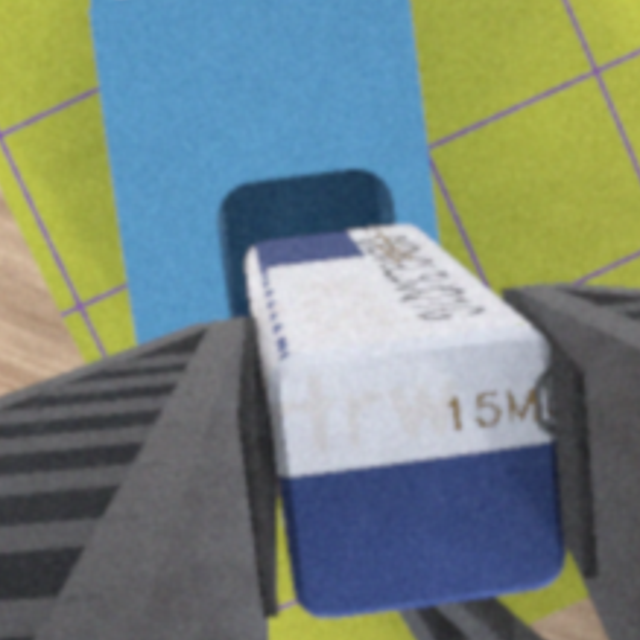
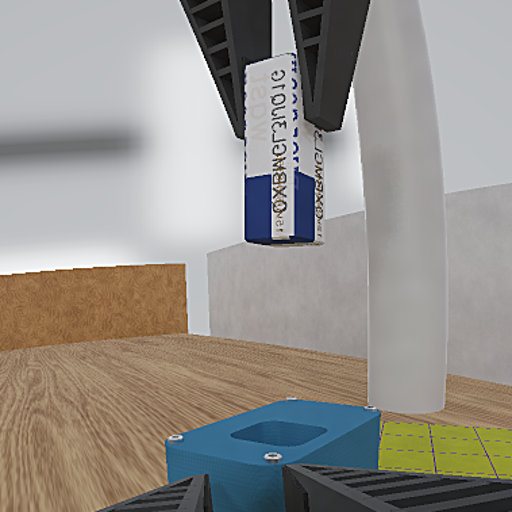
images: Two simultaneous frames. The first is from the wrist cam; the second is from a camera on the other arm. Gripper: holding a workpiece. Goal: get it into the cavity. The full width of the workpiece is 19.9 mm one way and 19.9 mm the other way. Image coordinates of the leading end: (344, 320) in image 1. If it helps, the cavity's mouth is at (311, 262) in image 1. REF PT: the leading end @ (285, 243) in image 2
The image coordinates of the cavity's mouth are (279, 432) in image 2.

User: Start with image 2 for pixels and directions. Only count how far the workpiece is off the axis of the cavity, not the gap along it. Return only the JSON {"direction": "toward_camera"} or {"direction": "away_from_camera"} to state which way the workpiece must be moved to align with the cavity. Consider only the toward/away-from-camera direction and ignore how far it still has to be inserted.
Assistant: {"direction": "toward_camera"}
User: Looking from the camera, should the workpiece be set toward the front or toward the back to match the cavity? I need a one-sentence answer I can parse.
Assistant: It should be set toward the front.
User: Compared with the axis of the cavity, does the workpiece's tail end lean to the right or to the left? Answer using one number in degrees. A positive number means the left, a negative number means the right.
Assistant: -2.0
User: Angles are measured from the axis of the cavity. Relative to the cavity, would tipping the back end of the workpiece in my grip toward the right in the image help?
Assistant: No
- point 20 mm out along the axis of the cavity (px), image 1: (317, 285)
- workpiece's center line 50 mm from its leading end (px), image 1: (400, 433)
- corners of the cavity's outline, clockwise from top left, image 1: (211, 186), (389, 163), (410, 336), (235, 359)
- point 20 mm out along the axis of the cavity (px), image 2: (278, 372)
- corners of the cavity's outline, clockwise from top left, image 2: (222, 436), (268, 419), (333, 428), (294, 448)
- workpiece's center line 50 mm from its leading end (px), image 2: (284, 100)
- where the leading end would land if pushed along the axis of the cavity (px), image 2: (288, 430)
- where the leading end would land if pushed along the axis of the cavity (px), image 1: (320, 240)
